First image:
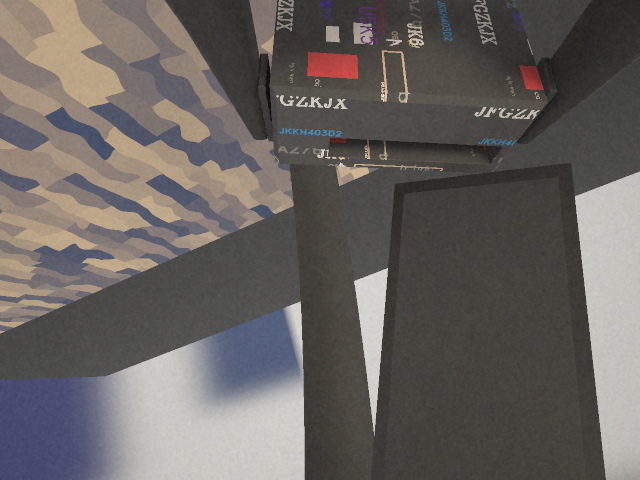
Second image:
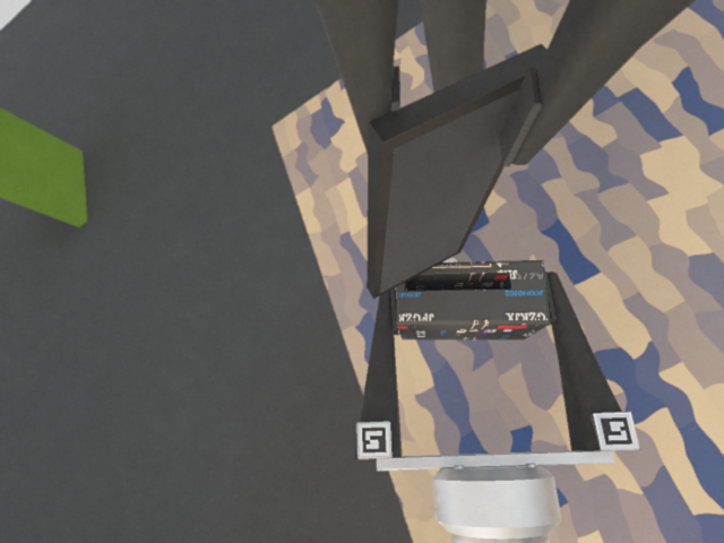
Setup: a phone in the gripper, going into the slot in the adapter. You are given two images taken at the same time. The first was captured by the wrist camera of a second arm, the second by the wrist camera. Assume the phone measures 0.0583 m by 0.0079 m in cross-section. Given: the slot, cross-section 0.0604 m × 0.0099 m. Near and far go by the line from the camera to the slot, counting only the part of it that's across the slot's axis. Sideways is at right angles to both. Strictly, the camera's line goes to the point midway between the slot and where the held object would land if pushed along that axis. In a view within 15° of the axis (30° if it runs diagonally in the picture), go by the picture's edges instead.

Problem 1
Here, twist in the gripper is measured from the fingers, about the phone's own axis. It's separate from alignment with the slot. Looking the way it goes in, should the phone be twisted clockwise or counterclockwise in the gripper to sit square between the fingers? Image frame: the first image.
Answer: It should be twisted clockwise in the gripper.
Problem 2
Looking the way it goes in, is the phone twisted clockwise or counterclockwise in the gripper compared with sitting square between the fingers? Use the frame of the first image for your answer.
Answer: It's twisted counterclockwise in the gripper.
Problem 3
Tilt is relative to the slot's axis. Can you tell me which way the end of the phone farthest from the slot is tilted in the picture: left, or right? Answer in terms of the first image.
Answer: Left
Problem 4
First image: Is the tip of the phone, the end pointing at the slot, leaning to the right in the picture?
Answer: Yes
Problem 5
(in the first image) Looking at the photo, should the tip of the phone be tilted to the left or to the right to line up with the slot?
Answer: To the left.
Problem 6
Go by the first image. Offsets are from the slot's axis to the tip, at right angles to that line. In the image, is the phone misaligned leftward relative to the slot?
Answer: No
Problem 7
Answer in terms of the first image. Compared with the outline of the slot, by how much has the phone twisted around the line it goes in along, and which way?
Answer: Anticlockwise, 30.3°.
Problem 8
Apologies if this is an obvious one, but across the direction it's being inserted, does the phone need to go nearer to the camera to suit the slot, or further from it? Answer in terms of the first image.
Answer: nearer
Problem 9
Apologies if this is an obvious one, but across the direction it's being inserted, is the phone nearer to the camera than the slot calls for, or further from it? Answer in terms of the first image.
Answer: further
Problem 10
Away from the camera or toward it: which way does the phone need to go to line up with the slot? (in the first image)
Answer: toward
